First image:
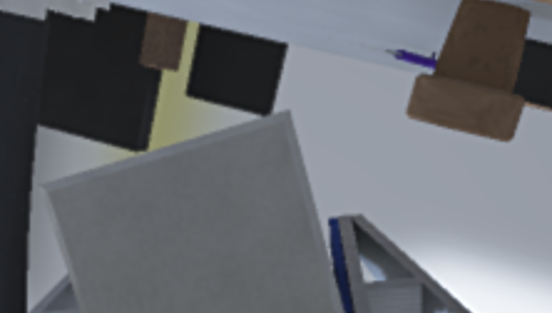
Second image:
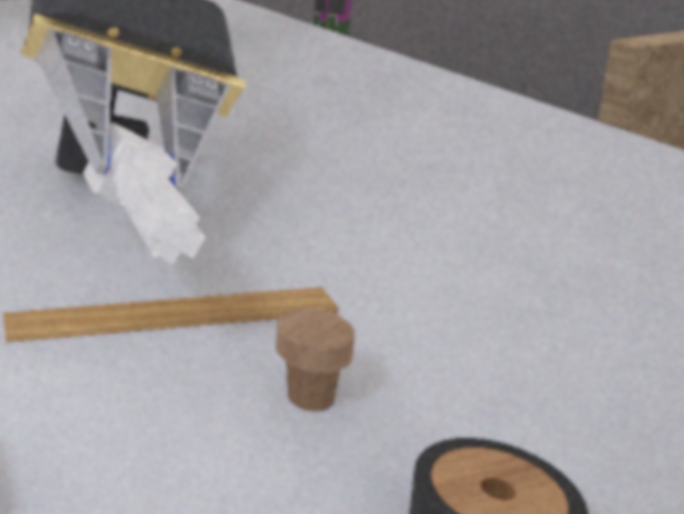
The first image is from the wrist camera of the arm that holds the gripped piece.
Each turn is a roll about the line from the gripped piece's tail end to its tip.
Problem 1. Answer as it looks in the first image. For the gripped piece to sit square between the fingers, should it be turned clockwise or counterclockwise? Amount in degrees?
Clockwise, 10°
